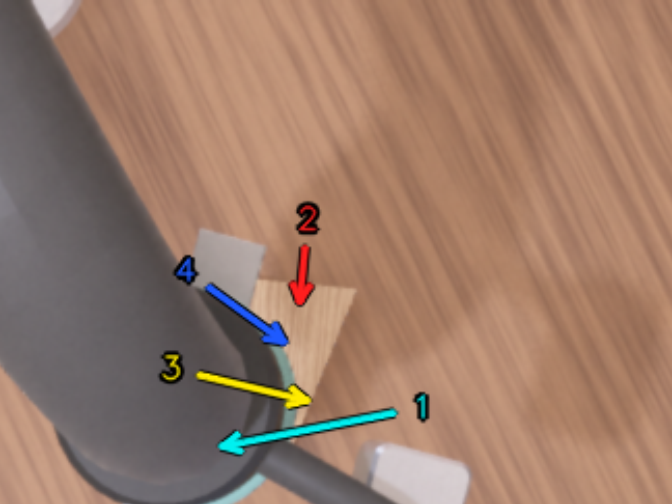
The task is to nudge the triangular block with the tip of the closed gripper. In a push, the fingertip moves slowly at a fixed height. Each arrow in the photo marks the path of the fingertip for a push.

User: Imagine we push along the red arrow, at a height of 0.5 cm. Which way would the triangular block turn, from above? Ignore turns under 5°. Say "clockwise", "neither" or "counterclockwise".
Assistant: neither
